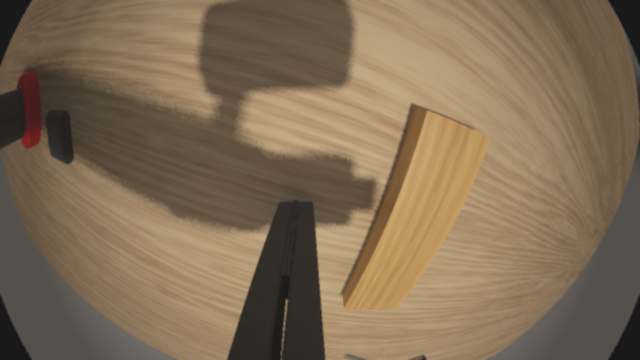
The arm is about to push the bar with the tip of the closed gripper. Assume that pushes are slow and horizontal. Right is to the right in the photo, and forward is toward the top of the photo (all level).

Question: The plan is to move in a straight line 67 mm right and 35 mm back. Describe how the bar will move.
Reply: It slides, and turns counterclockwise by about 30° (seen from above).

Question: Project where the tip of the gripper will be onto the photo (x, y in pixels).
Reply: [409, 257]

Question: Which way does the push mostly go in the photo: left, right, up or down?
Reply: right

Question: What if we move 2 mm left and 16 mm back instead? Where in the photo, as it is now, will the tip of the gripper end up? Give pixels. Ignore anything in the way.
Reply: [296, 239]

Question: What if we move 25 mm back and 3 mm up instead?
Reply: [299, 254]

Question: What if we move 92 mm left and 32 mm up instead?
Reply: [122, 237]
